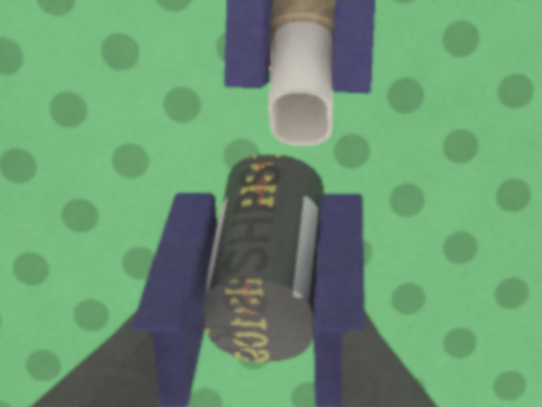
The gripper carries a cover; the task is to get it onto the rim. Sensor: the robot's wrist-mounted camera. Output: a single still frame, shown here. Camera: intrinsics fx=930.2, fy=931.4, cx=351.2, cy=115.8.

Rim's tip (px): (300,118)
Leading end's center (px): (276,196)
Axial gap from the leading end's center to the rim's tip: 13.0 mm
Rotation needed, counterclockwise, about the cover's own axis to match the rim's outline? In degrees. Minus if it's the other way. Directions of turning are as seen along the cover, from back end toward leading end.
0
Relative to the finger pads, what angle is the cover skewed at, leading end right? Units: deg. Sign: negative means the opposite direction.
3
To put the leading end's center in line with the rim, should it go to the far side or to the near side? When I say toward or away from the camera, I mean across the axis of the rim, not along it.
Near side
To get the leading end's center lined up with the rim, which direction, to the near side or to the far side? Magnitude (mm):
6.5 mm to the near side
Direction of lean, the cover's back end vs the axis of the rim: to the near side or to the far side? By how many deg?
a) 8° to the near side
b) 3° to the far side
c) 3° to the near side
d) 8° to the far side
a
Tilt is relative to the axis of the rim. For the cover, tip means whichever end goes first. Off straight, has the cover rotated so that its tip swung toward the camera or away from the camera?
Away from the camera
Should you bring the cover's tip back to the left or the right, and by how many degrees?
The left, 4°
